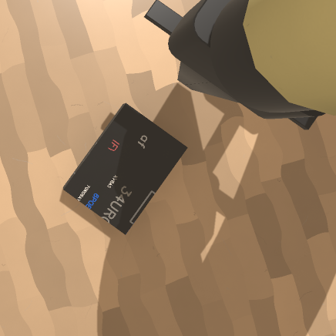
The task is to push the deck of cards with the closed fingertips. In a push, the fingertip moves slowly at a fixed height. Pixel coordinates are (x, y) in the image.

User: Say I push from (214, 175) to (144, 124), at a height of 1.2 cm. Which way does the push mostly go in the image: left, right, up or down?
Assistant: left

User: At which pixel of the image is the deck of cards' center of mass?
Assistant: (124, 167)

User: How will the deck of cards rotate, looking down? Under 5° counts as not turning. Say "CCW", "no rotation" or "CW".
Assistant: CCW
